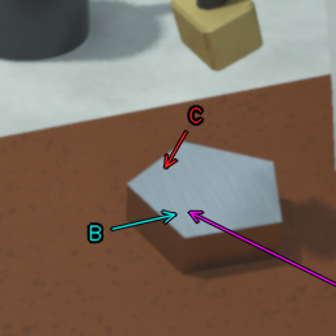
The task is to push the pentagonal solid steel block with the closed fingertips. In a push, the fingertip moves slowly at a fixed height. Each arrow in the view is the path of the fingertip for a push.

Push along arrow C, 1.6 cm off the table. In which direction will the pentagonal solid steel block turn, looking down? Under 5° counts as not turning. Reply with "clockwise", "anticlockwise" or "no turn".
anticlockwise

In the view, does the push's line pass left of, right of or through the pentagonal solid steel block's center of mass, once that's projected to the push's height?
Left of it

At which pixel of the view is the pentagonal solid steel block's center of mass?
(207, 205)

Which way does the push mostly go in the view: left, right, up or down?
down

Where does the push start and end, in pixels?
From (185, 132) to (165, 166)
